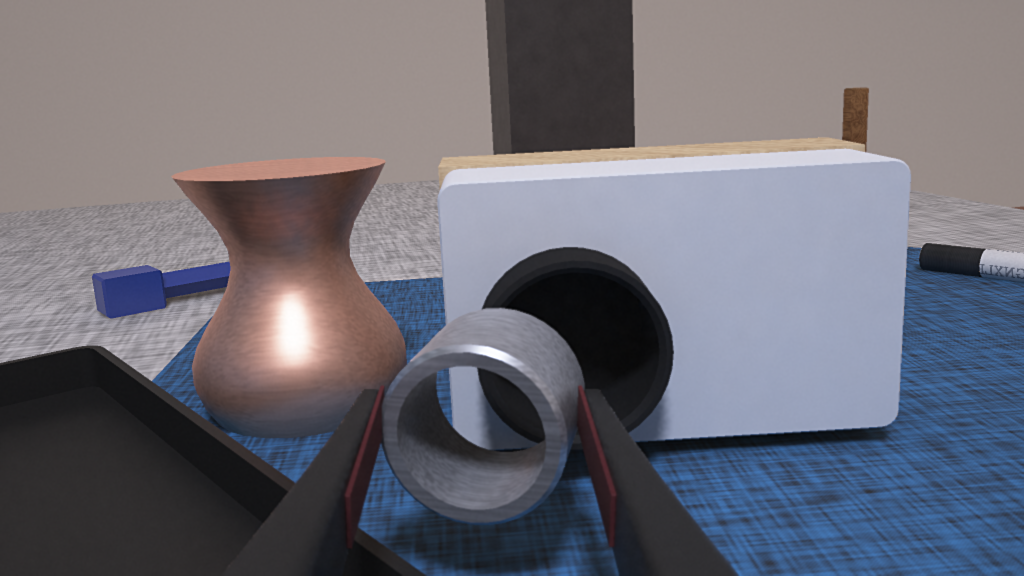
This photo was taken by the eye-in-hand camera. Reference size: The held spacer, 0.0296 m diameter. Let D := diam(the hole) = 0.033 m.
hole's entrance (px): (575, 357)
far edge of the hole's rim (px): (589, 436)
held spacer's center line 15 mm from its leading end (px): (480, 422)
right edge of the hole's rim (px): (659, 341)
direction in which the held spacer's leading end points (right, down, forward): [0.20, -0.24, 0.95]
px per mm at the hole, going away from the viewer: 4.9
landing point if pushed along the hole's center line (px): (499, 360)
